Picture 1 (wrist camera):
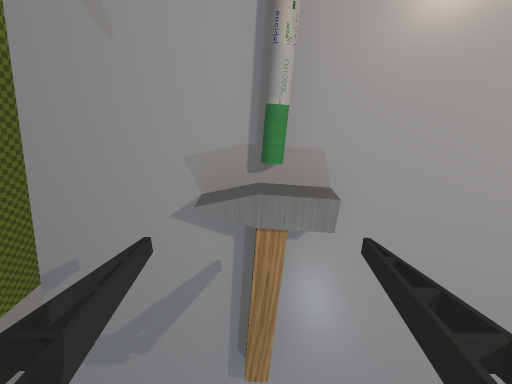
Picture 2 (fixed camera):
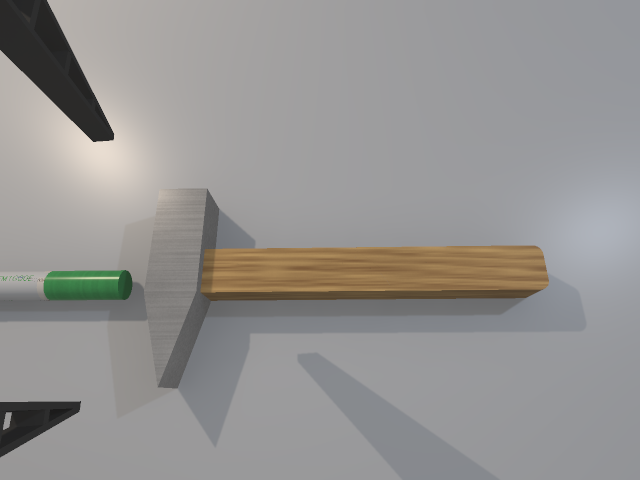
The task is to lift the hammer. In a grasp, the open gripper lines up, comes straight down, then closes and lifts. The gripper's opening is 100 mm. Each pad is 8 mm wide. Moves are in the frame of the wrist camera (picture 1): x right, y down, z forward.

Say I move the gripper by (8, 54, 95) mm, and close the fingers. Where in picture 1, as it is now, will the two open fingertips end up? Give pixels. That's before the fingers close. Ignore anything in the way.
(208, 283) and (323, 284)

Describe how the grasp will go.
It swings in the fingers, since they grip too far from its center of mass.
